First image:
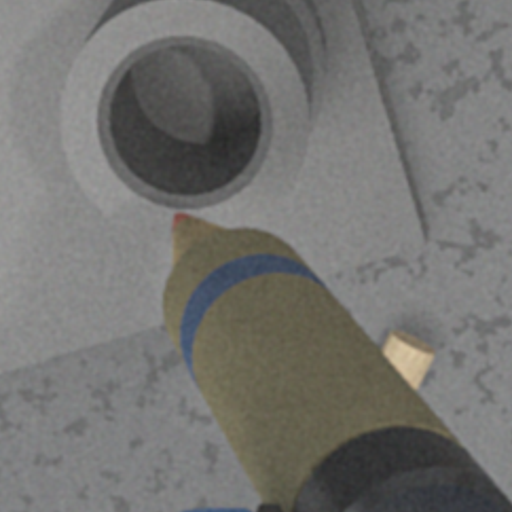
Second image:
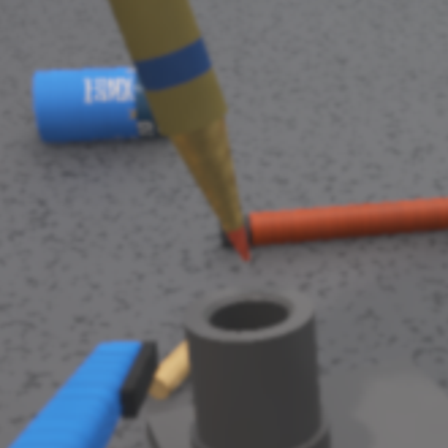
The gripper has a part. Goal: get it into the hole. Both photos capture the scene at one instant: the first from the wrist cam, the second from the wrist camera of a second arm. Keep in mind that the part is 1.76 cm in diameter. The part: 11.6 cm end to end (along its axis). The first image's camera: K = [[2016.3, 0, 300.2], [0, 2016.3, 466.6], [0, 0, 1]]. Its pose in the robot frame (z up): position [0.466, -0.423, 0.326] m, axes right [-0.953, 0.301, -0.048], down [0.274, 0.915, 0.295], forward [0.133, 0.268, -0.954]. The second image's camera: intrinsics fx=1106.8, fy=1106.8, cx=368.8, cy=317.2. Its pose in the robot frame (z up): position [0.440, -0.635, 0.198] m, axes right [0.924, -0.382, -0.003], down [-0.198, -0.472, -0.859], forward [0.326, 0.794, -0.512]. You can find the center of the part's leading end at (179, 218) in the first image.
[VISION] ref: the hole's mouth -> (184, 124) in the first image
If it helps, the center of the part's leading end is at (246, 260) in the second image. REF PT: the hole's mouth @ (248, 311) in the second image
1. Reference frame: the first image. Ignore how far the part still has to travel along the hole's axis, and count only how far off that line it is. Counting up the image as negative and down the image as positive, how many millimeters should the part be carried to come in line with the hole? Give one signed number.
-10.3 mm

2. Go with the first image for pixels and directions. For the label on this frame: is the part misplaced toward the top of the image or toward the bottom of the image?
Bottom

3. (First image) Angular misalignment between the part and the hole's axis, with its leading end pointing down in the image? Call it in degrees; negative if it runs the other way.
1

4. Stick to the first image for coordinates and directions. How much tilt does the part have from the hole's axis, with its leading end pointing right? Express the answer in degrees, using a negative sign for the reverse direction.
-14

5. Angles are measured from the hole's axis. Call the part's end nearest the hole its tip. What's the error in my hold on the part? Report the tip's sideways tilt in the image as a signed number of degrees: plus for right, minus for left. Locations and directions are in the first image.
-14°
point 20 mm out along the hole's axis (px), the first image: (173, 160)
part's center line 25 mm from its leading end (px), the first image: (215, 269)
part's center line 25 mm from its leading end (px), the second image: (213, 172)
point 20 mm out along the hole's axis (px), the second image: (241, 238)
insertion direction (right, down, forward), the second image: [0.04, 0.90, 0.43]
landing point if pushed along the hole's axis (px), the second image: (250, 294)
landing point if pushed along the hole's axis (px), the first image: (184, 198)
